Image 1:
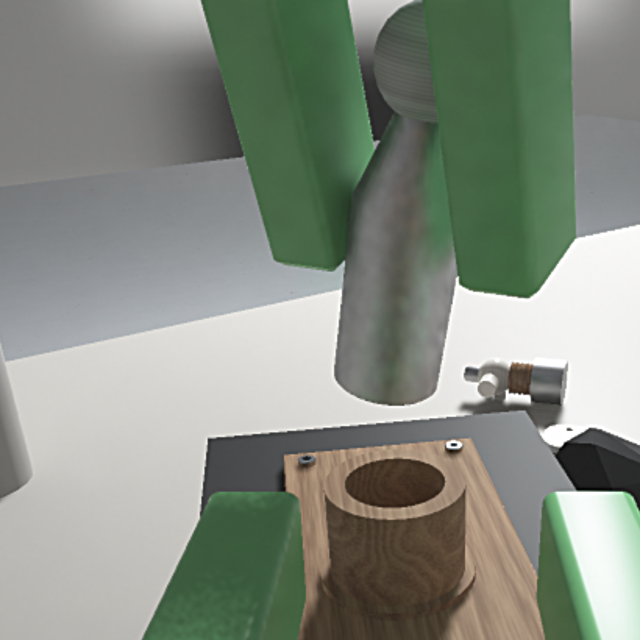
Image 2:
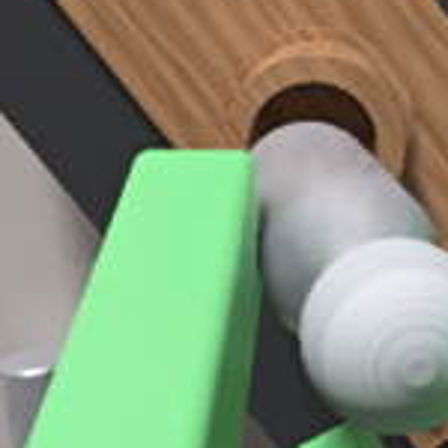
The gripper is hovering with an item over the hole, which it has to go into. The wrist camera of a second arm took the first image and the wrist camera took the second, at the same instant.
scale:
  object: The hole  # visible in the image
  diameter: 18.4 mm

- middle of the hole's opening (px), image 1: [394, 482]
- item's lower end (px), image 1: [385, 380]
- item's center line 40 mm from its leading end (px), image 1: [420, 138]
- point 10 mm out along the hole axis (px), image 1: [393, 432]
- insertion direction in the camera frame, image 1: [0.02, 0.88, 0.48]
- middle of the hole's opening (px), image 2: [313, 145]
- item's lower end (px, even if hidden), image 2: [306, 192]
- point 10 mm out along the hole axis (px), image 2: [310, 160]
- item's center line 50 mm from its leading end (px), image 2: [396, 334]
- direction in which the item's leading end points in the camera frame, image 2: [-0.19, -0.17, 0.97]
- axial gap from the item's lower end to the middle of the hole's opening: 21 mm
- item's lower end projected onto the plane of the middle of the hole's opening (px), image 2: [312, 158]
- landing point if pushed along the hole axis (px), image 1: [389, 486]
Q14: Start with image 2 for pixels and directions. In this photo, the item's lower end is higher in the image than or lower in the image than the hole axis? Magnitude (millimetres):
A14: lower, 2 mm
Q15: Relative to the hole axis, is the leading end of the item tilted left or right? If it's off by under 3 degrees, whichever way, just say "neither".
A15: left
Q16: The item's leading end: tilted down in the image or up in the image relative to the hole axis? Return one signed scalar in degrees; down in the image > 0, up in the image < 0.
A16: 0
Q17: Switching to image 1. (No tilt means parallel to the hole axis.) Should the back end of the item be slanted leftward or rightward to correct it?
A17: It should be slanted leftward.
